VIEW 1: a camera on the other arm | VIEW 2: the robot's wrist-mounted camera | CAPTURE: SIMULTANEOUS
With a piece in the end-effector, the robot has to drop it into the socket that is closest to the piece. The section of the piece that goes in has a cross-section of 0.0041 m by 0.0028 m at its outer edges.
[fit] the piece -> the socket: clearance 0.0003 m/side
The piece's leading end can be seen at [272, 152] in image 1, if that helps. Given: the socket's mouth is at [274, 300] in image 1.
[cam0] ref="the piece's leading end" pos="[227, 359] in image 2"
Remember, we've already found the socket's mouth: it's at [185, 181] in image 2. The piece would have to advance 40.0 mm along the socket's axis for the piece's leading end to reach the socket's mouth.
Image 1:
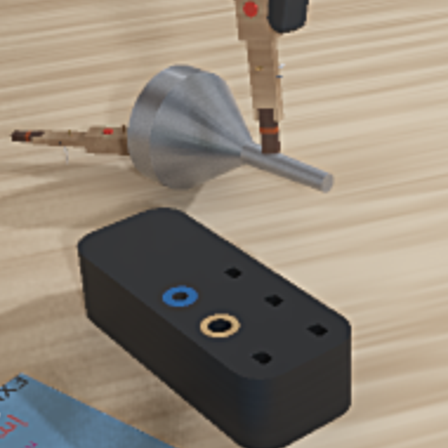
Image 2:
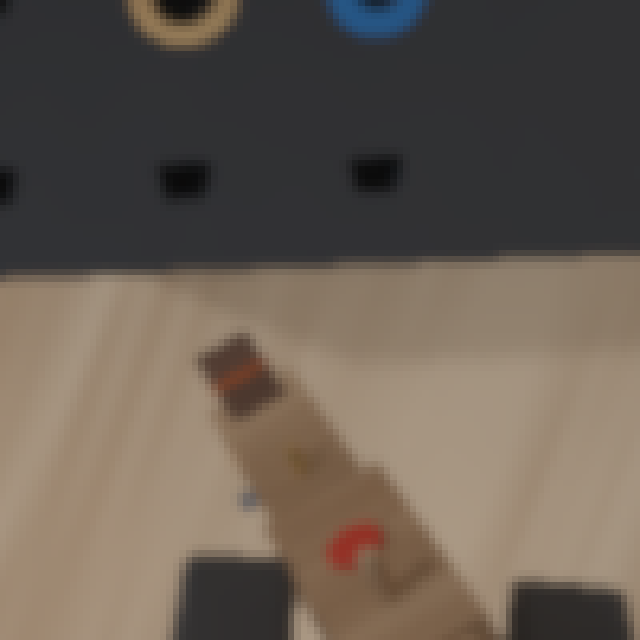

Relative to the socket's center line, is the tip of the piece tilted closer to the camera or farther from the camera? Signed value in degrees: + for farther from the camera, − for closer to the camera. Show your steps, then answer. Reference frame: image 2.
Tip at [227, 359]
30 mm back along its center line: [359, 563]
If it were straight, that would be at [272, 542]
The difference has a component of 46.4 px farther from the camera
At about 15.99 px/mm, that's 46.4 / 15.99 = 2.9 mm
Its back end leans asin(2.9 / 30) = 6° that way, so its tip points closer to the camera
So: -6
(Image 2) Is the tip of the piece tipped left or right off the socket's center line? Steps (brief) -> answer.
Tip at [227, 359]
30 mm back along its center line: [359, 563]
If it were straight, that would be at [272, 542]
The difference has a component of 80.5 px right
At about 17.27 px/mm, that's 80.5 / 17.27 = 4.7 mm
Its back end leans asin(4.7 / 30) = 9° that way, so its tip points left
So: left
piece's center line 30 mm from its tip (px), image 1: [259, 21]
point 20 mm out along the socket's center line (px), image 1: [271, 229]
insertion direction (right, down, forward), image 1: [0.04, 0.86, 0.52]
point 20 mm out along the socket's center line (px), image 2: [203, 254]
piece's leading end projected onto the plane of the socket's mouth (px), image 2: [186, 194]
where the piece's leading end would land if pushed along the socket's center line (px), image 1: [277, 298]
